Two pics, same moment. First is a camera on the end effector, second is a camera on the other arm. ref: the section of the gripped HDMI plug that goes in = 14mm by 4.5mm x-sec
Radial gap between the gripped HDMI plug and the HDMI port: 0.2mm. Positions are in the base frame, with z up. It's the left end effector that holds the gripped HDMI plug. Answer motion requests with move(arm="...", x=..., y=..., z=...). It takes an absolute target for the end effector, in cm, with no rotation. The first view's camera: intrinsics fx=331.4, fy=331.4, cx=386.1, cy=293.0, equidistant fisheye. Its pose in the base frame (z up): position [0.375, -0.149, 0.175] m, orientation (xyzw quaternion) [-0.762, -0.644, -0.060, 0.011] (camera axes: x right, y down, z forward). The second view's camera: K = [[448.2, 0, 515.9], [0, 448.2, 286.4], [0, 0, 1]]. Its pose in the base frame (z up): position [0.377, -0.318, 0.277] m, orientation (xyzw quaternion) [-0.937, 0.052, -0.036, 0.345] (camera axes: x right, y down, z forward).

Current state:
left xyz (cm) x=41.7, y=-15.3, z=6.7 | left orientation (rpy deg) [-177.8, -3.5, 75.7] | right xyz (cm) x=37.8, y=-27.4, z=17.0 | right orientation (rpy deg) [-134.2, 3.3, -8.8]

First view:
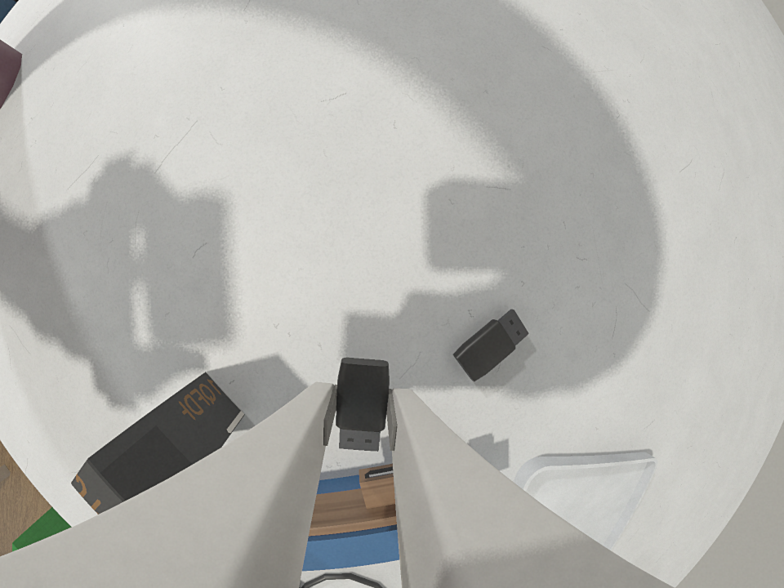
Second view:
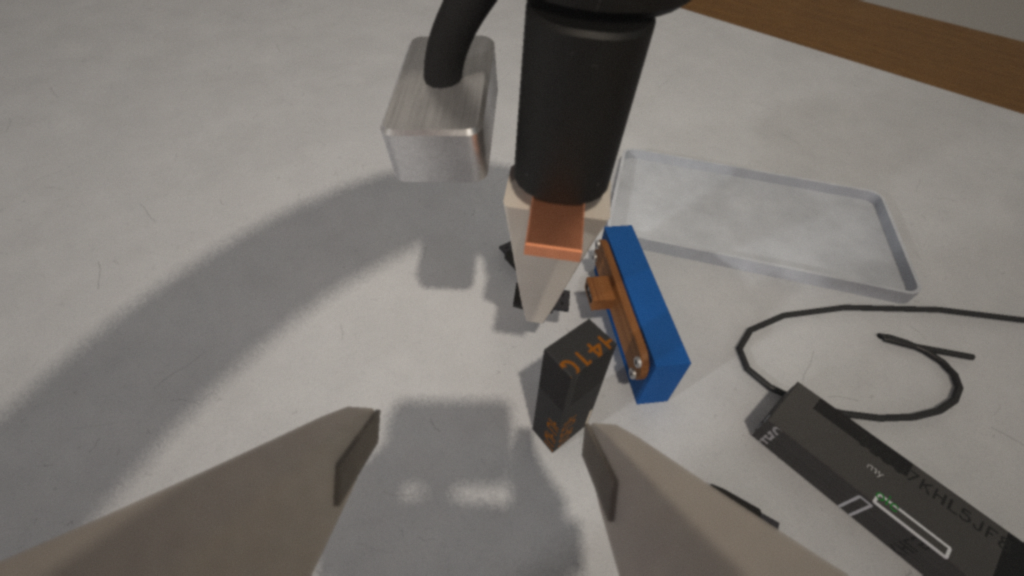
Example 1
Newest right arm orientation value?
[-134.2, 3.3, -8.8]

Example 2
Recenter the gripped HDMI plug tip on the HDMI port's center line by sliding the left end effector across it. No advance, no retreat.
move(arm="left", x=41.7, y=-14.6, z=6.5)
